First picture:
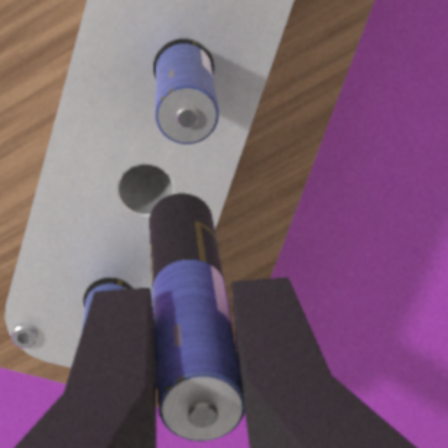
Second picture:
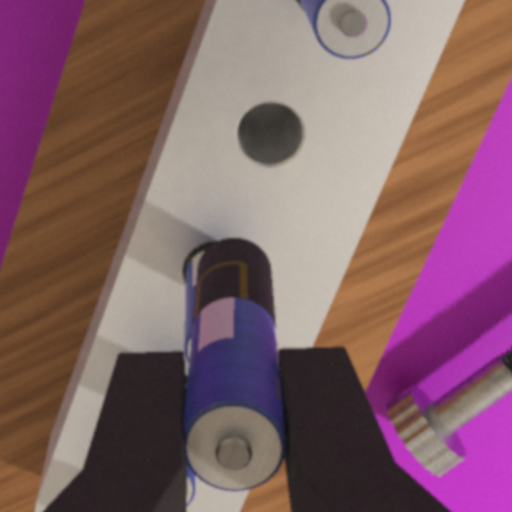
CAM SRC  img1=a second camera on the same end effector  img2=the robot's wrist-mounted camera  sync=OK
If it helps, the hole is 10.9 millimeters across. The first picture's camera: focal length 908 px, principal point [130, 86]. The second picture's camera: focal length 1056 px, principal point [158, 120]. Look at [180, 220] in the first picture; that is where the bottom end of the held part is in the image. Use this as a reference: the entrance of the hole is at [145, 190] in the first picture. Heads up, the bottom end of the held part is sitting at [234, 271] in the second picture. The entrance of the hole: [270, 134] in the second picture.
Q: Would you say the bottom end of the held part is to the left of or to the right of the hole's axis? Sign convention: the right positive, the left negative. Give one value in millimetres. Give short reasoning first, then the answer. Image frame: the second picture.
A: Leading end at [234, 271], hole at [270, 134]
Gap along the axis ≈ 31.3 mm
Pushed straight in, it lands at [227, 185]
Its miss has a component of 48.4 px to the left
Scale that way ≈ 6.0 px/mm
Offset = 48.4 / 6.0 = 8.1 mm
So: -8.1

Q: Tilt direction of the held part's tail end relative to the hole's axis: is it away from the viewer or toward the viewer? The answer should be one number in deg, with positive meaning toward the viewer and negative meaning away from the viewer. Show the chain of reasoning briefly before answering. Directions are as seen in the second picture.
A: If it were straight, the held part would be seen about 27° from end-on
It's seen about 24° from end-on
Its tail end leans 27 - 24 = 3° toward the viewer, so its leading end points away from the viewer
So: 3

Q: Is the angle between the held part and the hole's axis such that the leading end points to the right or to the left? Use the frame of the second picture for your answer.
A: right

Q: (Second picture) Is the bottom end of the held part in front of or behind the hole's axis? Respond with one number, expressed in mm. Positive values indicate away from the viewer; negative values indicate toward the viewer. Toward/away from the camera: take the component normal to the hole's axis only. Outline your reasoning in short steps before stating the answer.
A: The second picture: leading end at [234, 271], hole at [270, 134]
The first picture: leading end at [180, 220], hole at [145, 190]
Let g be the gap along the axis, d the offset away from the second picture's camera, and s the offset to the right in the second picture
s ≈ -8.1 mm
In the second picture it looks 17.9 mm out along the axis: 0.34 g + 0.94 d + 0.06 s = 17.9
In the first picture it looks 4.6 mm out along the axis: 0.43 g - 0.88 d + 0.21 s = 4.6
Solving: g = 31.4 mm, d = 8.2 mm
So: 8.2

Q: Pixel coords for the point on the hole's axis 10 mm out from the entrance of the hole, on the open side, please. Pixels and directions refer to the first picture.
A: [144, 212]

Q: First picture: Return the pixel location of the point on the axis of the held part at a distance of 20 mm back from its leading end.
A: [188, 291]

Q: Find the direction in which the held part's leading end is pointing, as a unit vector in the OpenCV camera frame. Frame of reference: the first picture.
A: [-0.01, -0.38, 0.93]

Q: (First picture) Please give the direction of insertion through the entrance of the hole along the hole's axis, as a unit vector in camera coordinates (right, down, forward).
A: [0.03, -0.32, 0.95]

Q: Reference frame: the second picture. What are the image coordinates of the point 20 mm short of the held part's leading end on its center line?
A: [234, 337]

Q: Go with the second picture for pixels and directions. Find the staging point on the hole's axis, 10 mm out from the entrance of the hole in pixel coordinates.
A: [274, 156]

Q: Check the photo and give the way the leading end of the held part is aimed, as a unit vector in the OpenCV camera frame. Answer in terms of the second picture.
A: [0.07, -0.27, 0.96]

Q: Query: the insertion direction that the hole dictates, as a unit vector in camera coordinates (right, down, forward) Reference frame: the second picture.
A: [0.03, -0.32, 0.95]

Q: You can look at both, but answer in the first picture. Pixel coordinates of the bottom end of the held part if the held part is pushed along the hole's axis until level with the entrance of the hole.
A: [177, 146]

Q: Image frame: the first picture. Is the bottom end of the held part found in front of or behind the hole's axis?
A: in front

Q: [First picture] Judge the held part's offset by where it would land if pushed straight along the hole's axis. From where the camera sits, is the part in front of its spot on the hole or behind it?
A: in front

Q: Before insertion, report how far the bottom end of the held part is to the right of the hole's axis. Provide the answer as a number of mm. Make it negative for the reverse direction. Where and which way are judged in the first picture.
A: 6.3

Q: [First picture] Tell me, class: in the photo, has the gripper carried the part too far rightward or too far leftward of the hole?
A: It has carried it too far rightward.
